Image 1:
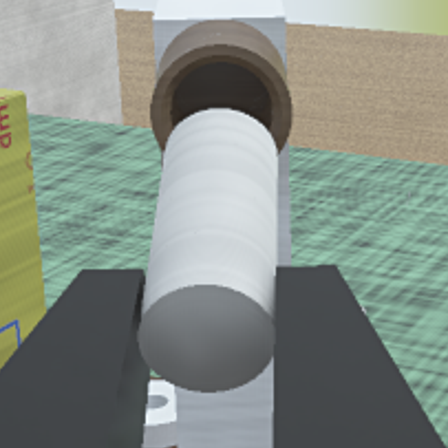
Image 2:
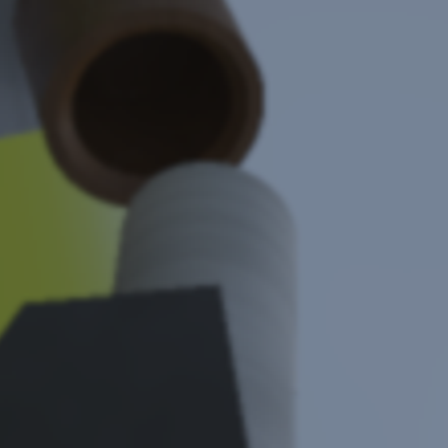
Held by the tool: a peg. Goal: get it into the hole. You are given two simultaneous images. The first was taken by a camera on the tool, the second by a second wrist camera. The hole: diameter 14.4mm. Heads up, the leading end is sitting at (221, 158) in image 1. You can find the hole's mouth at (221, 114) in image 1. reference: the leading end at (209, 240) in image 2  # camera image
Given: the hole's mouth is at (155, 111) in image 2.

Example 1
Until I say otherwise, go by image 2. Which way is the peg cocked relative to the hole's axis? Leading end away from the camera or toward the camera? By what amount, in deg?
away, 5°
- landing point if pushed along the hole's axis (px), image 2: (157, 111)
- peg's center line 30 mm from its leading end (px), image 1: (210, 304)
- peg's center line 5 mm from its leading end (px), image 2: (206, 273)
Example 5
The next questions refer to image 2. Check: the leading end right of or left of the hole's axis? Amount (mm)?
right, 0.2 mm
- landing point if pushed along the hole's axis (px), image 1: (221, 113)
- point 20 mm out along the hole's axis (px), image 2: (201, 228)
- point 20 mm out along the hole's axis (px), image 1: (221, 155)
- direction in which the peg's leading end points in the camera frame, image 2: [-0.02, -0.54, 0.84]
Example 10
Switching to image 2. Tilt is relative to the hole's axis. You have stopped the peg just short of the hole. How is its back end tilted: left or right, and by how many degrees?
Left, 13°
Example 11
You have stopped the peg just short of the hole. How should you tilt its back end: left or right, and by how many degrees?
Right, 13°
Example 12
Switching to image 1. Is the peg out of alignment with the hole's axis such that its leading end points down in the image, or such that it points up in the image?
up
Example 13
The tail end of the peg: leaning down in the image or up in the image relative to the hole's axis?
down
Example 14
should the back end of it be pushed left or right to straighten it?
right
